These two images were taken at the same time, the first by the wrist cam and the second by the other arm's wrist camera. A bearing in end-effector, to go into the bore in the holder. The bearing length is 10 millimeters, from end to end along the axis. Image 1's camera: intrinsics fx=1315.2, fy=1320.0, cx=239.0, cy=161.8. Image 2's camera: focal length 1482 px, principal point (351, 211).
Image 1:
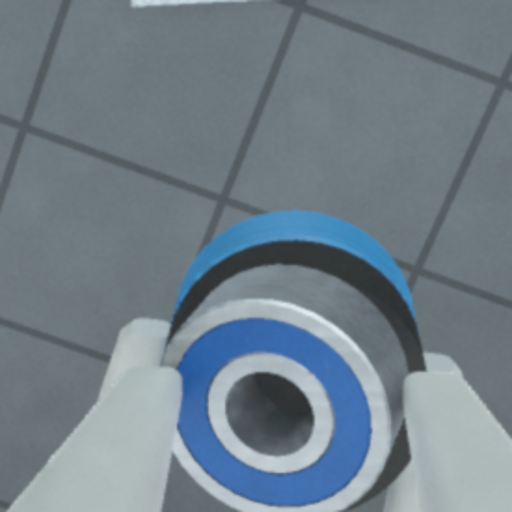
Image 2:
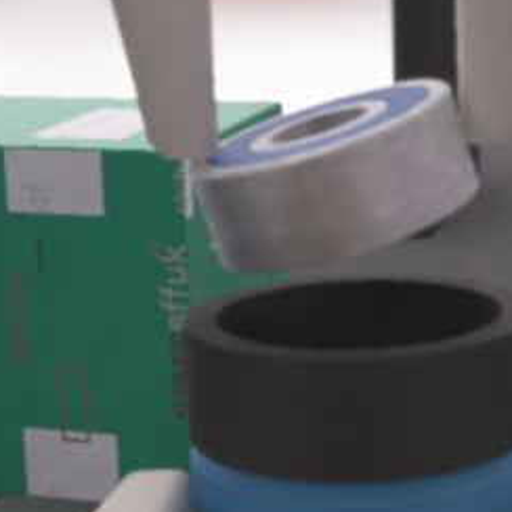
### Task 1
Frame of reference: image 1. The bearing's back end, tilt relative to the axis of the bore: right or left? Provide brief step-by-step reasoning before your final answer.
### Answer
Leading end at (294, 373)
10 mm back along its center line: (268, 416)
If it were straight, that would be at (294, 414)
The difference has a component of 26.3 px left
At about 9.68 px/mm, that's 26.3 / 9.68 = 2.7 mm
Its back end leans asin(2.7 / 10) = 16° that way, so its leading end points right
Final answer: left

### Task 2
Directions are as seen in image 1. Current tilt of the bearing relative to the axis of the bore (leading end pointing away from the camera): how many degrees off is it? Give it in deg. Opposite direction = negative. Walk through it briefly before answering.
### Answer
Leading end at (294, 373)
10 mm back along its center line: (268, 416)
If it were straight, that would be at (294, 414)
The difference has a component of 3.3 px away from the camera
At about 8.82 px/mm, that's 3.3 / 8.82 = 0.4 mm
Its back end leans asin(0.4 / 10) = 2° that way, so its leading end points toward the camera
Final answer: -2

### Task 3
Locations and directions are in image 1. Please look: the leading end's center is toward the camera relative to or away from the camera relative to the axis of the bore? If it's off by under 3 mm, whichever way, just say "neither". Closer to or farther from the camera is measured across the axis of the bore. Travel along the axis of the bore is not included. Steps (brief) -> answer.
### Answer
Image 1: leading end at (294, 373), bore at (293, 399)
Image 2: leading end at (348, 220), bore at (358, 311)
Let g be the gap along the axis, d the offset away from image 1's camera, and s the offset to the right in image 1
s ≈ 0.2 mm
In image 1 it looks -2.8 mm out along the axis: 0.44 g + 0.9 d = -2.8
In image 2 it looks 8.7 mm out along the axis: 0.97 g - 0.24 d + 0.03 s = 8.7
Solving: g = 7.3 mm, d = -6.7 mm
Final answer: toward
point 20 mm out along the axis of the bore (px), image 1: (292, 486)
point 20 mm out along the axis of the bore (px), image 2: (350, 93)
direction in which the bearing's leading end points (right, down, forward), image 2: [0.30, 0.92, 0.24]
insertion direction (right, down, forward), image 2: [0.04, 0.98, 0.18]
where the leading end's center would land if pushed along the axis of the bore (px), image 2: (351, 294)
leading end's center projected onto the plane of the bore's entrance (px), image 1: (295, 346)

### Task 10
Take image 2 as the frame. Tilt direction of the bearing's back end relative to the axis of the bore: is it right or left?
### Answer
left

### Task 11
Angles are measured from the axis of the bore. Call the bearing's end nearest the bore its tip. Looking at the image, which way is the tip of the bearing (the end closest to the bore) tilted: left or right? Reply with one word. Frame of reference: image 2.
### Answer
right

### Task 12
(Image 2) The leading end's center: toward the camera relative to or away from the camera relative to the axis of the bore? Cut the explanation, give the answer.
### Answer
away

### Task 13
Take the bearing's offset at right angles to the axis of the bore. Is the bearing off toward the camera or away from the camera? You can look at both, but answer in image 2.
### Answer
away from the camera
